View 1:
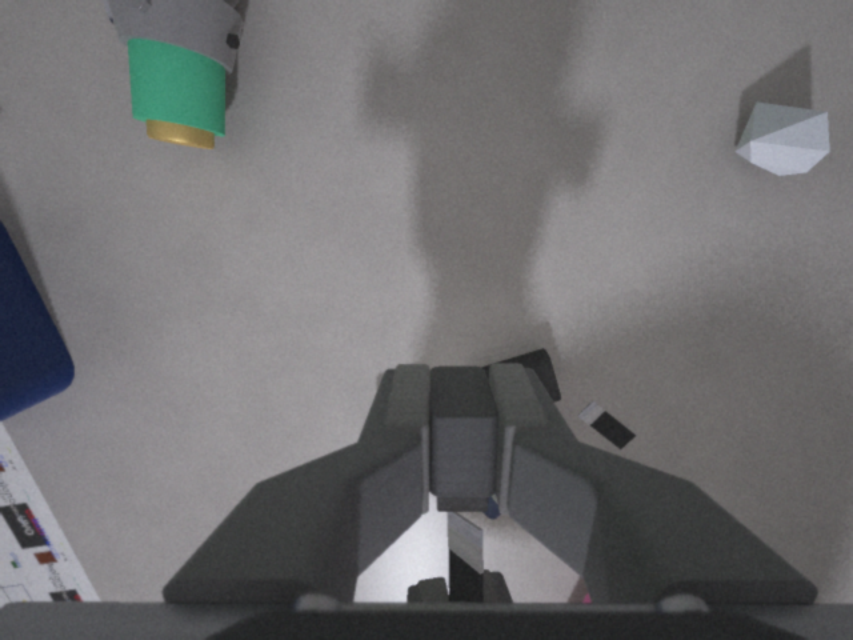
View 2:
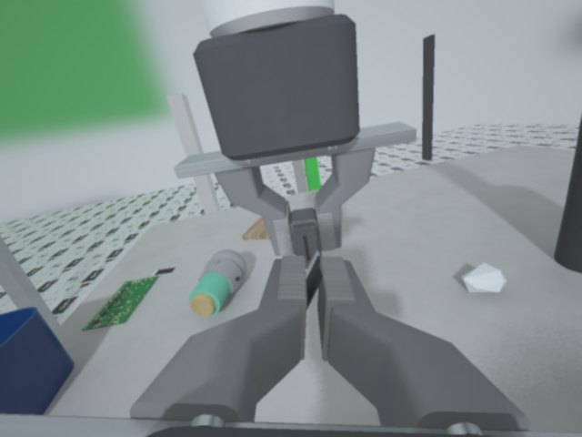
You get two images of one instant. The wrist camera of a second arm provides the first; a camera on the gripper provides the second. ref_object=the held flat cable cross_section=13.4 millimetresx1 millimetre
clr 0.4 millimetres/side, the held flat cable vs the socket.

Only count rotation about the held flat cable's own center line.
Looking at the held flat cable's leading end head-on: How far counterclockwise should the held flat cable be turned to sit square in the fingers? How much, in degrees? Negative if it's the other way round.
-24
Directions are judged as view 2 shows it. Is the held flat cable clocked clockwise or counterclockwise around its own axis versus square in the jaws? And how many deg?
clockwise, 24°
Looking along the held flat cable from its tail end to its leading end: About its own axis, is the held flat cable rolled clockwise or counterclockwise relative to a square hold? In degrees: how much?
clockwise, 24°
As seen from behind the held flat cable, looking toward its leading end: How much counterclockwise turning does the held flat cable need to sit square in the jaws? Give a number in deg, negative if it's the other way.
24
